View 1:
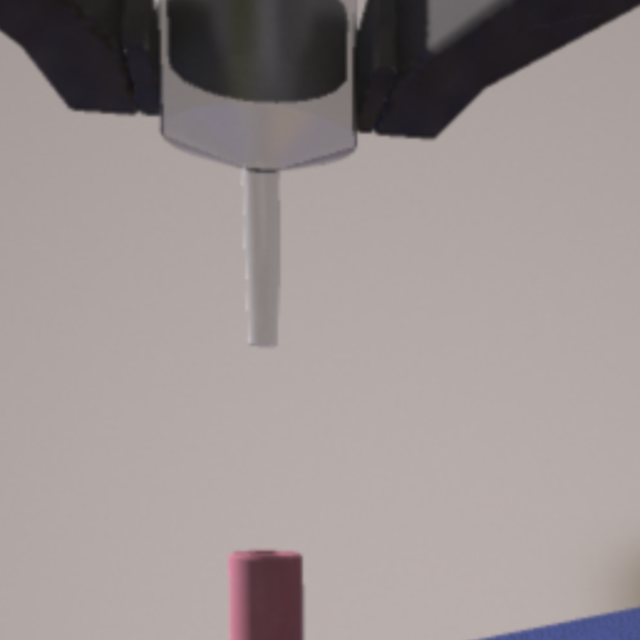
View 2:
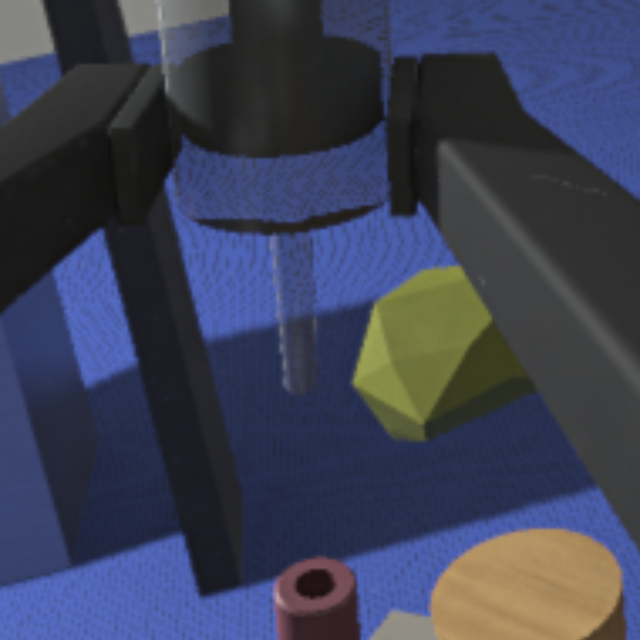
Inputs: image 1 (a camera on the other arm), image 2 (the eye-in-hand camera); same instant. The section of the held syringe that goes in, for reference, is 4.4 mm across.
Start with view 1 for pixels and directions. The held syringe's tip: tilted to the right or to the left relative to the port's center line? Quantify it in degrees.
0°
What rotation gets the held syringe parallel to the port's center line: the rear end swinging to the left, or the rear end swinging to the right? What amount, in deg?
0°
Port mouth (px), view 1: (265, 553)
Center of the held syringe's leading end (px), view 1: (263, 345)
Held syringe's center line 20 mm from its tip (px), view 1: (260, 167)
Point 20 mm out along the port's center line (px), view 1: (264, 389)
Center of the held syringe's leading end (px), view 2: (302, 385)
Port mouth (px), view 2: (315, 583)
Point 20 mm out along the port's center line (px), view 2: (304, 427)
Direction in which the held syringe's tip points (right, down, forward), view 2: [0.03, 0.96, 0.26]
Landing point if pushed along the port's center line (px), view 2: (315, 583)
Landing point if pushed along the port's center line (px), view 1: (265, 553)
